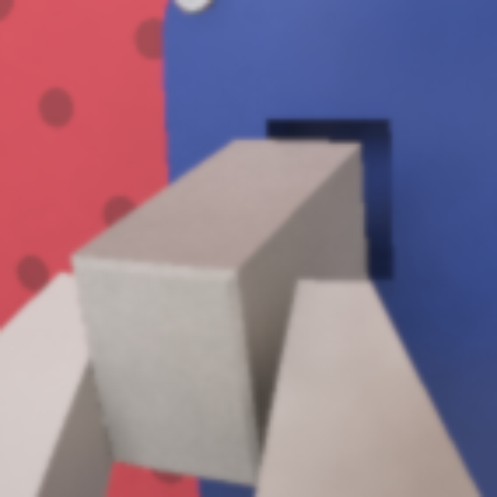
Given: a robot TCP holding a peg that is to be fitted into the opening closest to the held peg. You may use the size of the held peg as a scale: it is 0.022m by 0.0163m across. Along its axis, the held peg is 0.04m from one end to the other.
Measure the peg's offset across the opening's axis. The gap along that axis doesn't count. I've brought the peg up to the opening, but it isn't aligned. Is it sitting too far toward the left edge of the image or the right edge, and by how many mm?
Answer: The left edge, 1 mm

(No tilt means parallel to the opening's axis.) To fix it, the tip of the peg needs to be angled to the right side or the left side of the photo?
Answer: It needs to be angled to the left side.

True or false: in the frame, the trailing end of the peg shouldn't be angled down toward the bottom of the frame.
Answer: True

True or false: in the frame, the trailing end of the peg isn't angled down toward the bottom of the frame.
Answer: False

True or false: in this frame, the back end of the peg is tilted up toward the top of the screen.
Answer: False
